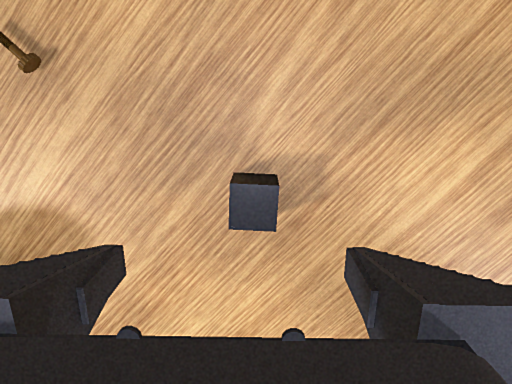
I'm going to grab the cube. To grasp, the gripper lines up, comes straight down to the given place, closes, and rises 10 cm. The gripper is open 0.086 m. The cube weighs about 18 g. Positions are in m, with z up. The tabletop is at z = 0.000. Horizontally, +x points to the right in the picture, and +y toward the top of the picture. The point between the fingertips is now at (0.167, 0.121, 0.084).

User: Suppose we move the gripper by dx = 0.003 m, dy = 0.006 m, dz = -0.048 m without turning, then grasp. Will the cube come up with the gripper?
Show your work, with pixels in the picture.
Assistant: Open fingertips: (167, 205) and (329, 206)
Their height above the table: 0.035 m
Way in: clear.
Between the pads: nothing. They close 0.008 m short of it.
Answer: No.

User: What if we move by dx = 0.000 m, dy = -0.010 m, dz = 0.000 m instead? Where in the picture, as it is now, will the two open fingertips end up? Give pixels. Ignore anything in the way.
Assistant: (128, 282) and (342, 284)

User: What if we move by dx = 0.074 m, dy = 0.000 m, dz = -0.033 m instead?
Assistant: (303, 228) and (481, 229)

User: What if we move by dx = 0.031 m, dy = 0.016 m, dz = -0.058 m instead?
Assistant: (220, 182) and (377, 183)
